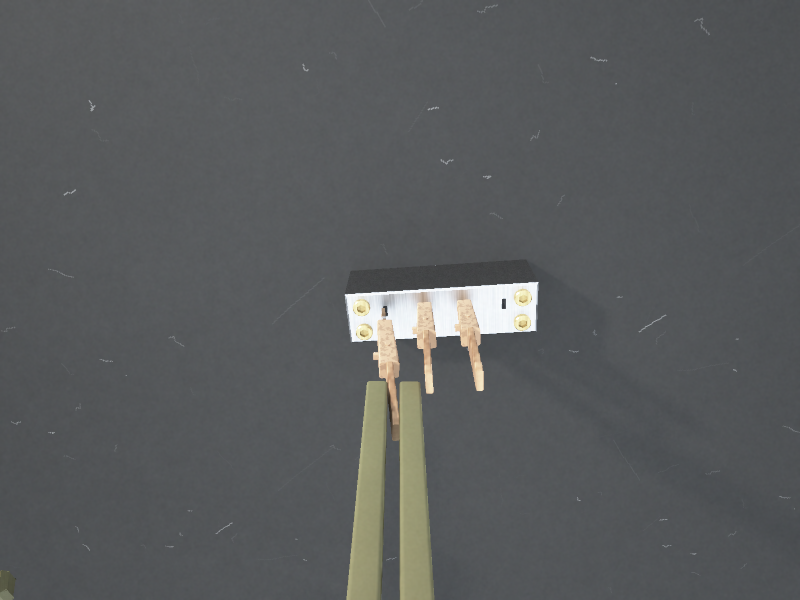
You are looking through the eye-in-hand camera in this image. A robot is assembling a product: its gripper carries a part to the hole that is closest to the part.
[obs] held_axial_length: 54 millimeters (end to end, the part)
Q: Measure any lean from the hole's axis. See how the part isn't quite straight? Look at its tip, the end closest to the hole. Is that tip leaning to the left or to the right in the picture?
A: Left
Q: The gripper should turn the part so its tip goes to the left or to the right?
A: So the tip goes to the right.
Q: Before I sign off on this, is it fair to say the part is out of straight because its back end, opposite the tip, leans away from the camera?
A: Yes
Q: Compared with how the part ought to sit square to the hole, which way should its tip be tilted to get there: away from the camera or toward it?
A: Away from the camera
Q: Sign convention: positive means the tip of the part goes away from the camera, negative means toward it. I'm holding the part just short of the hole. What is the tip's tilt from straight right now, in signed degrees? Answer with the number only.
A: -9
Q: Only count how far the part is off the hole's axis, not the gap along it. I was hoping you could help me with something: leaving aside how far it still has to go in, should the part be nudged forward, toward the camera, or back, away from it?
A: back
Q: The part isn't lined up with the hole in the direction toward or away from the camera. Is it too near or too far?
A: Too near
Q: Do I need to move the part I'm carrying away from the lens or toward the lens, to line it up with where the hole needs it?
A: I need to move it away from the lens.
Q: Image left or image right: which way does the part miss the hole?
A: Image left
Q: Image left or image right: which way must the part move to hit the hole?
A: Image right
